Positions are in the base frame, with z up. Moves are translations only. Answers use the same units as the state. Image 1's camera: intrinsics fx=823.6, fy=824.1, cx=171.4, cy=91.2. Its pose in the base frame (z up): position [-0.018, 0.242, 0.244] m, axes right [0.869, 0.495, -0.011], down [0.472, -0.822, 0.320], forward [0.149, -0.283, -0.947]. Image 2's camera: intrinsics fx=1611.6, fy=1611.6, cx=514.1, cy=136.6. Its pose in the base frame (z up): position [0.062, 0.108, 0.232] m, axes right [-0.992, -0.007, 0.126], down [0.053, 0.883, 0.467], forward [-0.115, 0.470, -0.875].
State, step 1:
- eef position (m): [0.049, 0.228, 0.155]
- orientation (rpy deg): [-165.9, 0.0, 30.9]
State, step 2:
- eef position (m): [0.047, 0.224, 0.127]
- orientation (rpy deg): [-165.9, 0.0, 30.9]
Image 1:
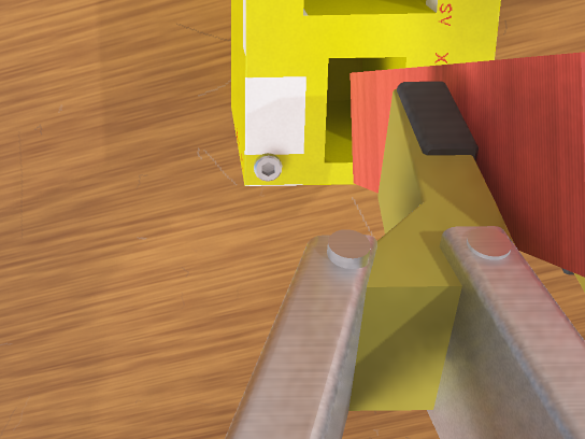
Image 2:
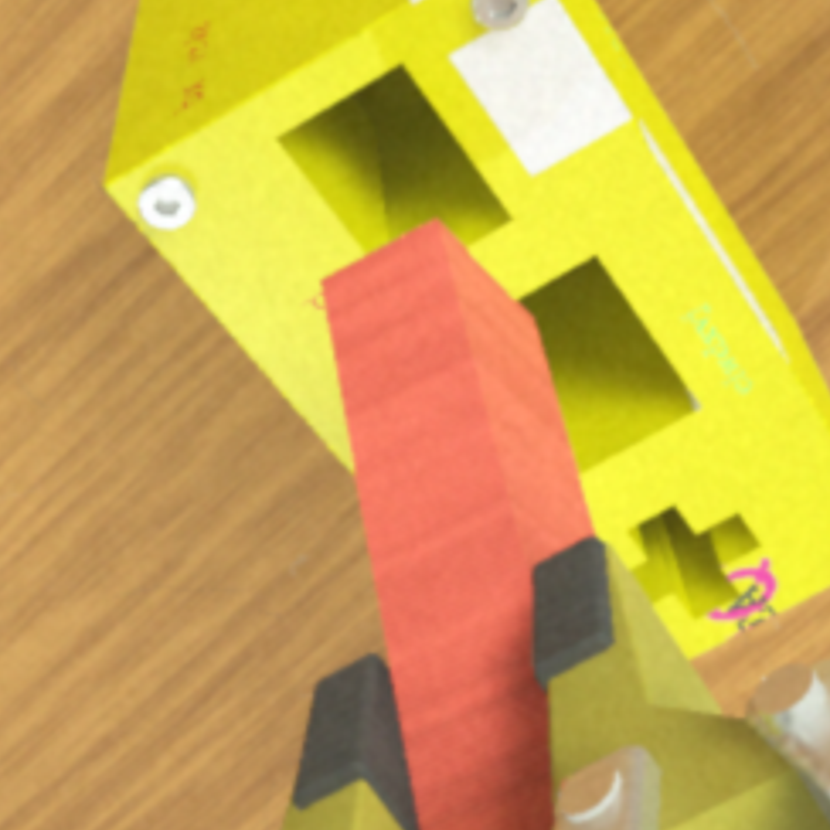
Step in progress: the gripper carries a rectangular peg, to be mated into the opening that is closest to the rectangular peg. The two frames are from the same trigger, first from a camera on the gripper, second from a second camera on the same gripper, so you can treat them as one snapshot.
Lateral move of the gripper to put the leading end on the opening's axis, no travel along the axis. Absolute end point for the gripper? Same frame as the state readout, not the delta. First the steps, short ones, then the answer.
Now at [0.047, 0.224, 0.127]
Move by [0.002, -0.003, 0.000]
x: 0.047 + 0.002 = 0.049
y: 0.224 - 0.003 = 0.221
z: 0.127 + 0.000 = 0.127
So: [0.049, 0.221, 0.127]
